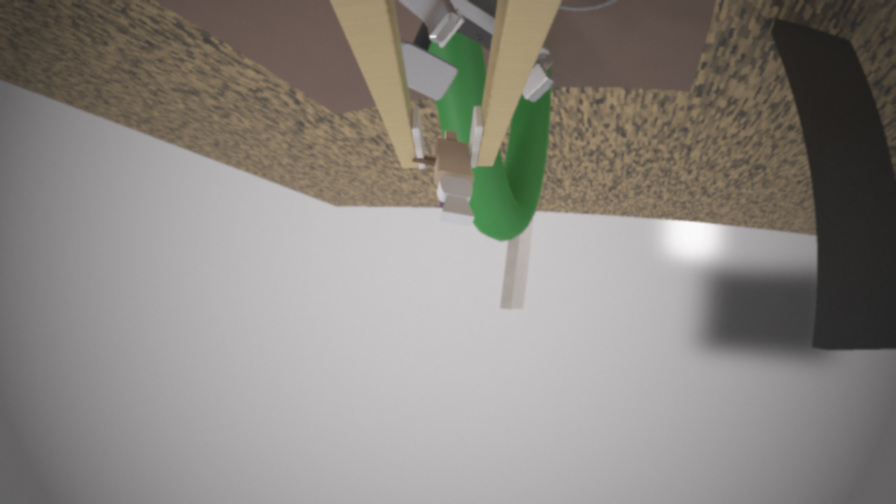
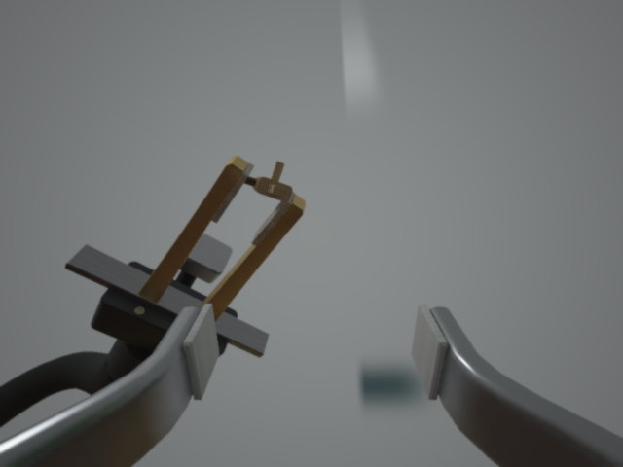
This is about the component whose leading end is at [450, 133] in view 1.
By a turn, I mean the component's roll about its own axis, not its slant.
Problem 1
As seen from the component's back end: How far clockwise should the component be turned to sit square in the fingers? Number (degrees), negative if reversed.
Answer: -14.1
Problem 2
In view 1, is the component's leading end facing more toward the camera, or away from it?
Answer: away
